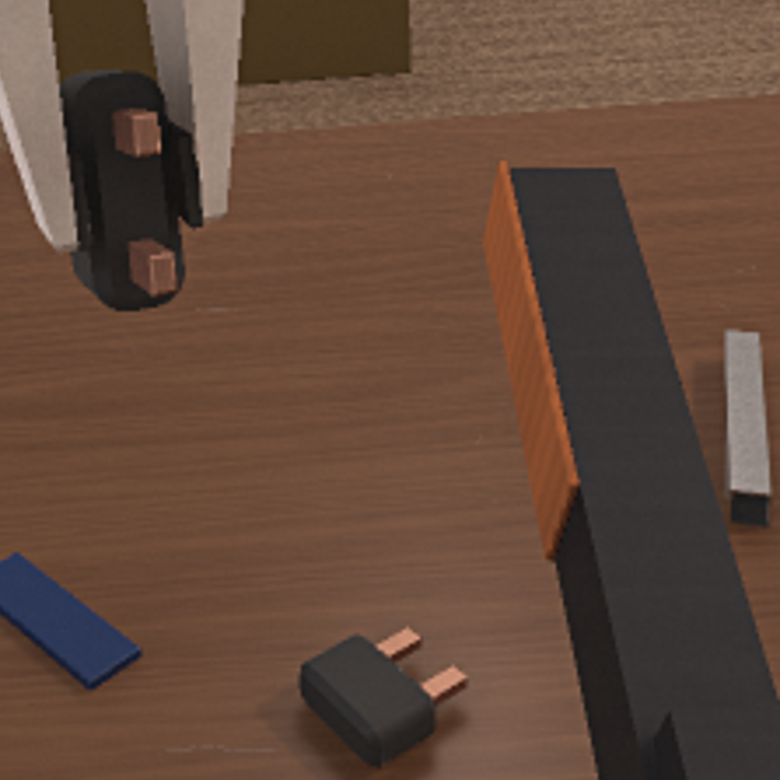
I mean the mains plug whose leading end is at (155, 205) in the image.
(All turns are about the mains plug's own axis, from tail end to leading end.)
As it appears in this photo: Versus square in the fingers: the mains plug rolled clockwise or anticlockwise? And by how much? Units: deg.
Clockwise, 2°
